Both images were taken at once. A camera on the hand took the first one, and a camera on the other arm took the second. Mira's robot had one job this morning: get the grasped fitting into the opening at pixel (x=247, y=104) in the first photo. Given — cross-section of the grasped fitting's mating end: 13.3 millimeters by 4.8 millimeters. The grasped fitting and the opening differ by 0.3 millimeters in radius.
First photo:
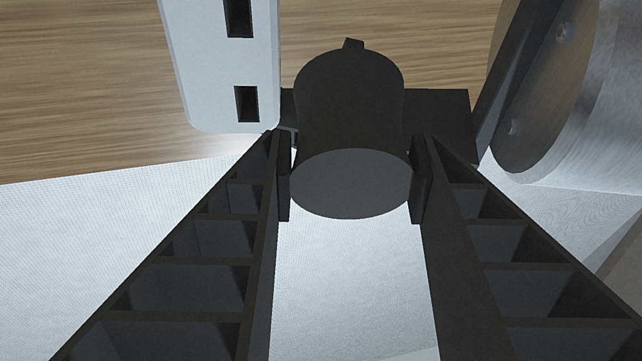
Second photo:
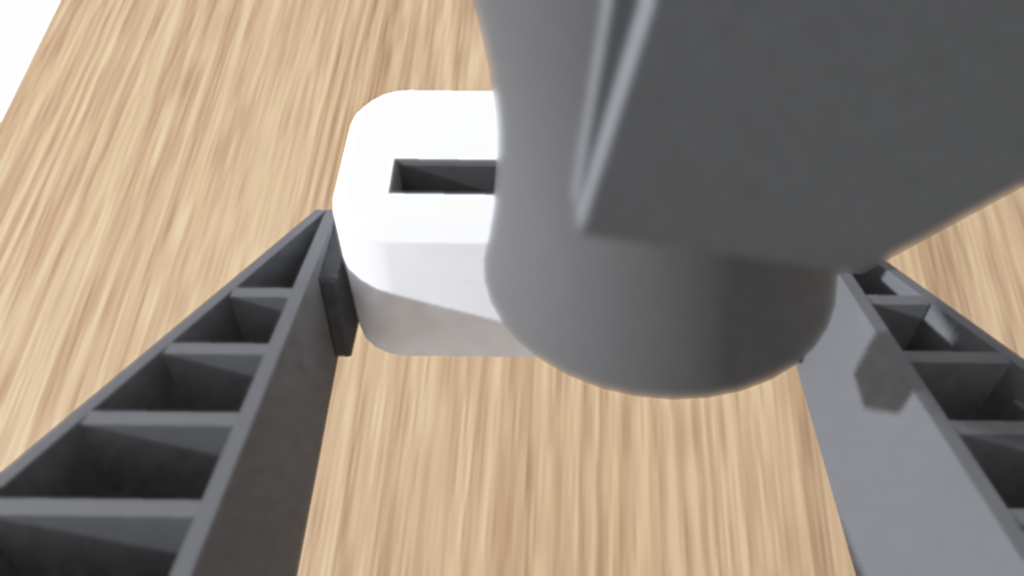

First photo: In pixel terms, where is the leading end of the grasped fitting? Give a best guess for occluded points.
(347, 57)
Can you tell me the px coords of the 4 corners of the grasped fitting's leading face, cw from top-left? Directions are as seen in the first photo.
(346, 37), (363, 40), (347, 75), (332, 72)
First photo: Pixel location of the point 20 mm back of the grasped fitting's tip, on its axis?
(348, 113)
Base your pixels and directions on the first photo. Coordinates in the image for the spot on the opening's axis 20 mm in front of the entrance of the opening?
(243, 156)
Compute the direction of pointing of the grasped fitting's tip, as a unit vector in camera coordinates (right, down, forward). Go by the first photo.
[0.01, -0.83, 0.55]
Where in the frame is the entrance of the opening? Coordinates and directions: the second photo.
(452, 176)
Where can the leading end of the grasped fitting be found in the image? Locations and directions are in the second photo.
(642, 356)
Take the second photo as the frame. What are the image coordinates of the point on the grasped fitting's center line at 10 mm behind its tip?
(651, 284)
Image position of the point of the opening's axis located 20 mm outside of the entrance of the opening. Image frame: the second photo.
(443, 26)
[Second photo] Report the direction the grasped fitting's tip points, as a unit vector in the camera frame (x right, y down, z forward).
[0.04, 0.69, 0.73]
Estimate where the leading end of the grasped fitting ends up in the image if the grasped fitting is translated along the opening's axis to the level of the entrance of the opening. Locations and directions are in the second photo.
(639, 366)
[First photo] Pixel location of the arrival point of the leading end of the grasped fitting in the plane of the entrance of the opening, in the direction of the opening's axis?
(346, 52)
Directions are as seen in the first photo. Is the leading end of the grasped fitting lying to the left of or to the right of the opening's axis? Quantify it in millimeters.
28.2 mm right
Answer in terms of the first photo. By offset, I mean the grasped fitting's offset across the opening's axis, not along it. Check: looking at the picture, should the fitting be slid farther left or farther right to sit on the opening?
Farther left
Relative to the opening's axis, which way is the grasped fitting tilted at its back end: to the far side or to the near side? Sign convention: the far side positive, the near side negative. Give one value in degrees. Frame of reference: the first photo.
3
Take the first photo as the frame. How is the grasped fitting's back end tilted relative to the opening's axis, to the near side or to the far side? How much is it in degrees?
3° to the far side
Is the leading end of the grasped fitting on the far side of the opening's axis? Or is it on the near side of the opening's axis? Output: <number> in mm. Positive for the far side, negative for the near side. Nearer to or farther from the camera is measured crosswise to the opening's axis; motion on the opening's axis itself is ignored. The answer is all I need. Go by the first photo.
-19.7
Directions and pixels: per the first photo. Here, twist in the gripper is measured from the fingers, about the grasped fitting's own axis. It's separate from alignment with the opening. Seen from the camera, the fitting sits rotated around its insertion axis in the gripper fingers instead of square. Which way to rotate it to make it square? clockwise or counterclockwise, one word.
counterclockwise
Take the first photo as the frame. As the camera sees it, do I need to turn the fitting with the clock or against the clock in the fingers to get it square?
against
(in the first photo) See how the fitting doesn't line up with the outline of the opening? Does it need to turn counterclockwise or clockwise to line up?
counterclockwise
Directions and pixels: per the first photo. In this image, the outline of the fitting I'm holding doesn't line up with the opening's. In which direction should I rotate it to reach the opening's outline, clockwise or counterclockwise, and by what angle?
Counterclockwise, 12°.
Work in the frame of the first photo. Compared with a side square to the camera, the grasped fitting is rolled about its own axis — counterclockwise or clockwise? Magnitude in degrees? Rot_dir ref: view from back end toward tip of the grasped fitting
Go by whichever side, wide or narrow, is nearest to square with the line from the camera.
19° clockwise
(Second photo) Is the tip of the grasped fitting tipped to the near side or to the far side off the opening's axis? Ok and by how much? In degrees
2° to the near side
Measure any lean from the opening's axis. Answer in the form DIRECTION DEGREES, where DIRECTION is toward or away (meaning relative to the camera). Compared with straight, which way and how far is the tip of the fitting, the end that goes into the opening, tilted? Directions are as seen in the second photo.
toward 2
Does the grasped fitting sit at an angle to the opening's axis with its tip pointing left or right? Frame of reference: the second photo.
Right
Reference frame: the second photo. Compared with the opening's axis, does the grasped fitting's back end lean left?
Yes
